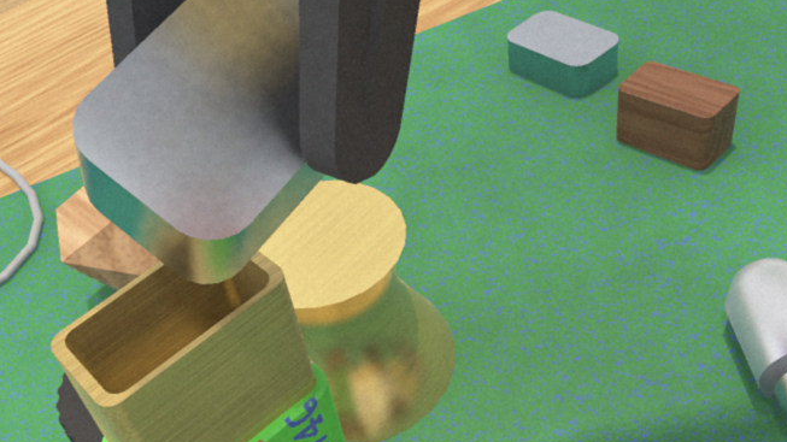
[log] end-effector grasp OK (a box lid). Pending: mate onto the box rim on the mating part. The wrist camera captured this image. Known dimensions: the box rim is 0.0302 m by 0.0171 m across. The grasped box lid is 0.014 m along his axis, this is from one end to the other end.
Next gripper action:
Swing the box lid's upper end 9° left and 29° farther from the camera, pivoting on its lower end. Roll it 11° clockwise, as seen from its upper end. Move the box lid 16 mm left and 5 mm closer to the camera. Then guide it straight on.

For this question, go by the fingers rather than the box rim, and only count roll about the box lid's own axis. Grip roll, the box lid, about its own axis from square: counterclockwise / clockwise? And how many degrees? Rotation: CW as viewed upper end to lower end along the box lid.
2° clockwise

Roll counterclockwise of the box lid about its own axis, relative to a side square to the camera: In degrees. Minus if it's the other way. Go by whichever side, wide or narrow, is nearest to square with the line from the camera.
-34

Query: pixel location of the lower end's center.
(233, 141)

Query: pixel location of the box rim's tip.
(166, 309)

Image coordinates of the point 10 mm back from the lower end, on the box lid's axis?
(238, 99)

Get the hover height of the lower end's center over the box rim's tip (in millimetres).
18

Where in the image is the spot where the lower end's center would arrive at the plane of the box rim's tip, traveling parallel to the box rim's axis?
(266, 243)
